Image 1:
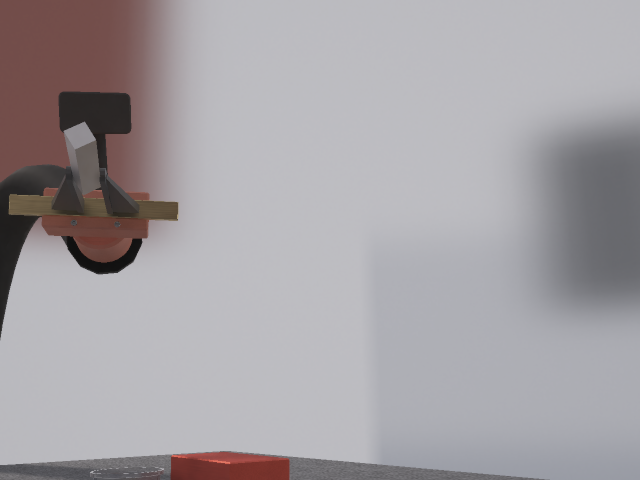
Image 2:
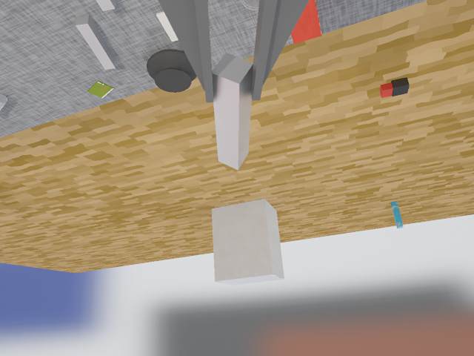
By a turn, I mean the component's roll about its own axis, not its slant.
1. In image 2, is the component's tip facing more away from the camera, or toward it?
Away
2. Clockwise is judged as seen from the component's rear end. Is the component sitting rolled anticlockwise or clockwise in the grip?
Clockwise
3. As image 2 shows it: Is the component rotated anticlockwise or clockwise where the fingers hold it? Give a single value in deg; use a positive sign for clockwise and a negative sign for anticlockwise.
+31.8
